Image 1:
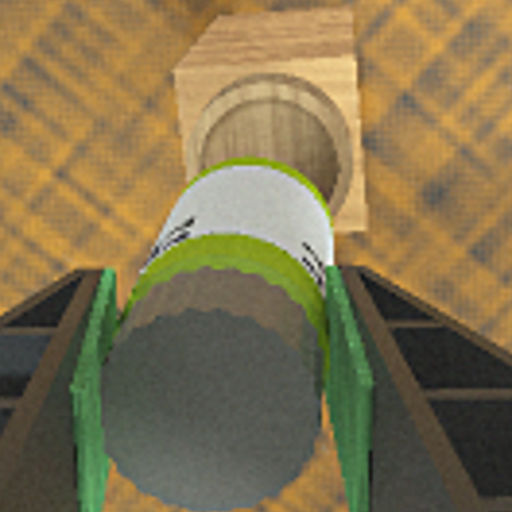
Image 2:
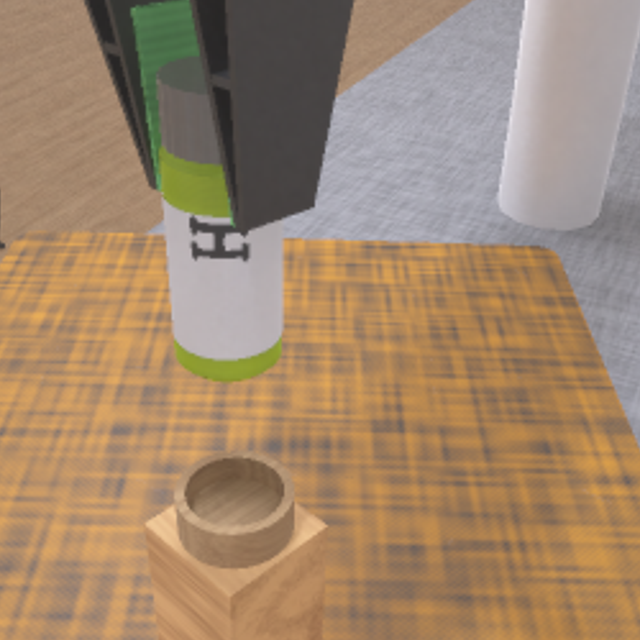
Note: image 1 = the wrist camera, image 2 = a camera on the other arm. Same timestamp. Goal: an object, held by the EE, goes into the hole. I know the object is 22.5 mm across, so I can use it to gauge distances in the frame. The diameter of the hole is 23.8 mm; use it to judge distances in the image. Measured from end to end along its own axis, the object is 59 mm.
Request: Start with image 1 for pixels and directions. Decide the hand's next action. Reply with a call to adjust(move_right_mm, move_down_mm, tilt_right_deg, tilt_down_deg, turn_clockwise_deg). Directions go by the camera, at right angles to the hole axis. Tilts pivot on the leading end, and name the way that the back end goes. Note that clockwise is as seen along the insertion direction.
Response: adjust(0.0, 0.1, 0, 0, 0)
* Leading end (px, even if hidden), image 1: [253, 232]
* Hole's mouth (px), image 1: [269, 167]
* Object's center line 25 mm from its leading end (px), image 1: [238, 291]
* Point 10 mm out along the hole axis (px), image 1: [265, 181]
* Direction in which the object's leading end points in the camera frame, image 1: [0.01, -0.37, 0.93]
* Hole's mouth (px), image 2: [234, 490]
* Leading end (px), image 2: [229, 356]
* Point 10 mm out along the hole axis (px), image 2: [233, 459]
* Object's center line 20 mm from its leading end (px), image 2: [226, 274]
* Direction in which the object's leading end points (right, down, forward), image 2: [-0.04, 0.79, 0.61]
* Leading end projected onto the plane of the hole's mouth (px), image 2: [234, 490]
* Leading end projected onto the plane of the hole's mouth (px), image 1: [269, 166]
